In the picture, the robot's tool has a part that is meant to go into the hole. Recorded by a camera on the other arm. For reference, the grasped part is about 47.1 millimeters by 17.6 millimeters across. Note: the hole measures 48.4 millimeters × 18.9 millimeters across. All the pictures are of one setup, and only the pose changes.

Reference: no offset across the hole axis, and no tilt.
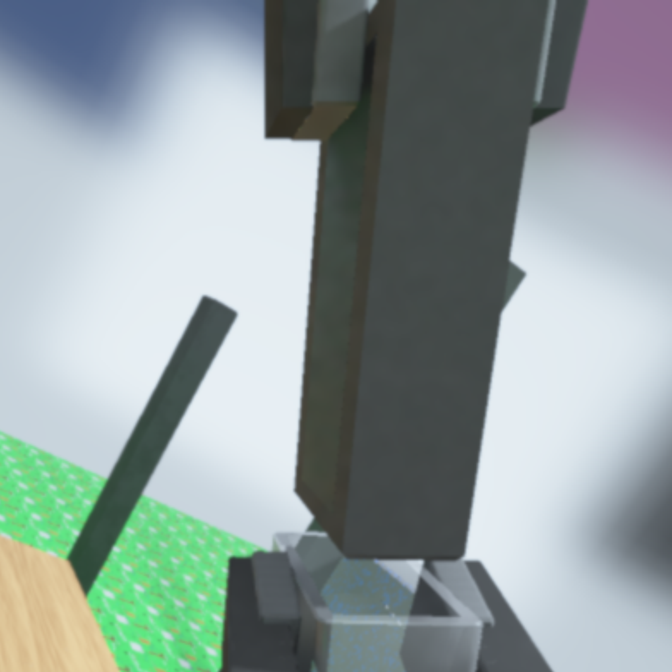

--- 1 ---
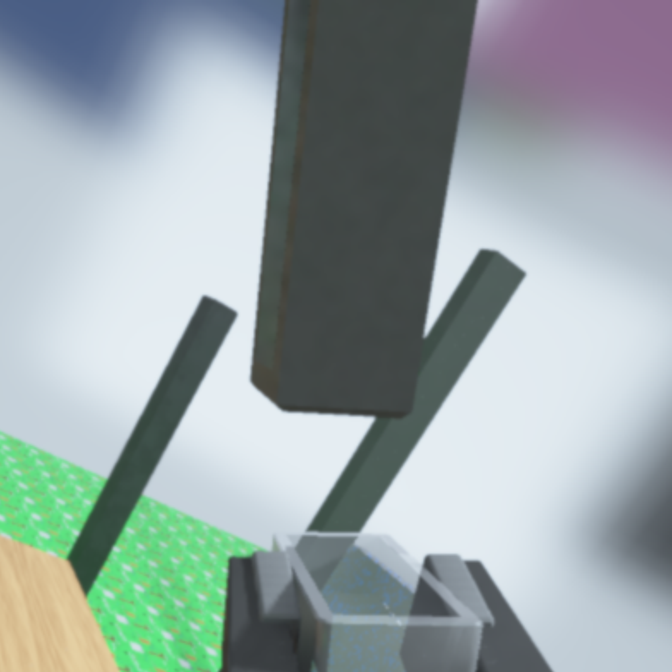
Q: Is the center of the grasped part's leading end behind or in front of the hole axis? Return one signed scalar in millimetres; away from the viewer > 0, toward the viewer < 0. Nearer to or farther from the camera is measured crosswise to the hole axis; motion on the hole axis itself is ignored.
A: -7.0
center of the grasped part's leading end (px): x=315, y=400

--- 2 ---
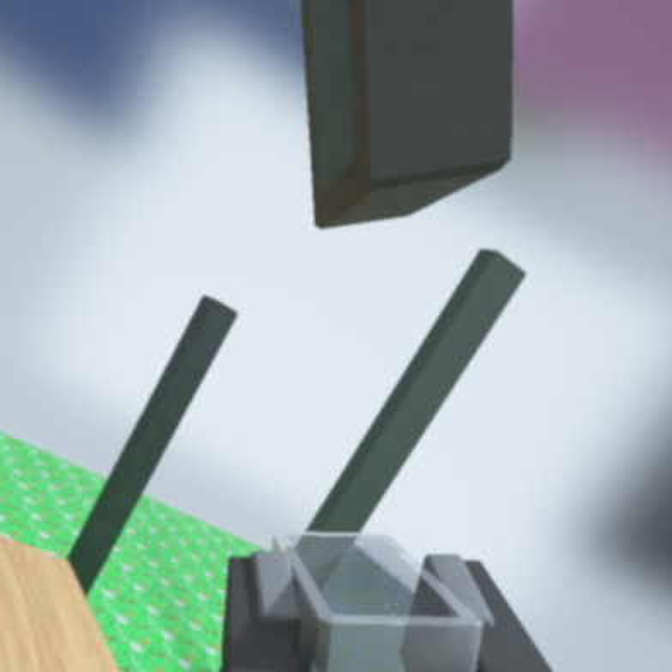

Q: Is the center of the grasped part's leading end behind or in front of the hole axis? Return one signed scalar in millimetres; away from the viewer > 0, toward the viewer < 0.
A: 3.7
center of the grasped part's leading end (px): x=395, y=205

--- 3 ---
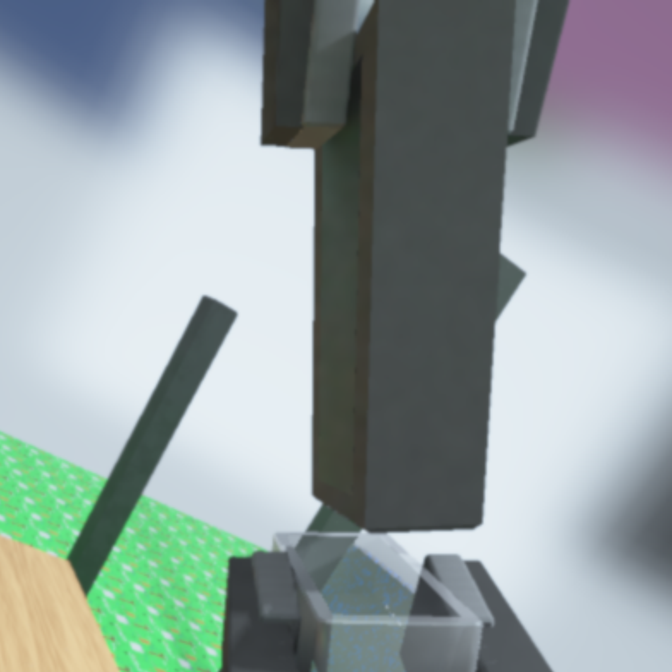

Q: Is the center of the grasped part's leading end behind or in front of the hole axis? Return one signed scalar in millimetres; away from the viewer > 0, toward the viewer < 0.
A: 7.8
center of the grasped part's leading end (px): x=383, y=512

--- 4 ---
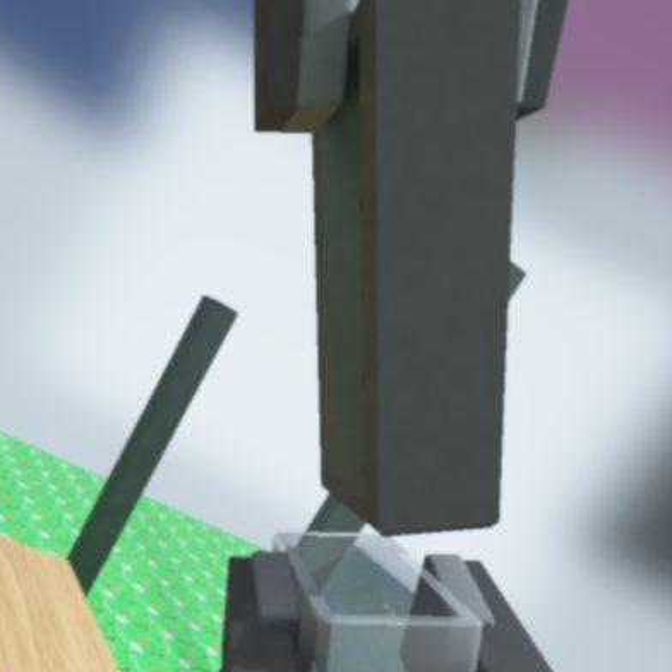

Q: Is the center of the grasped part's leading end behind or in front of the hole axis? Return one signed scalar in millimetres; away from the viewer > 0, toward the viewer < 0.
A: 5.4
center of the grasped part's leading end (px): x=395, y=506
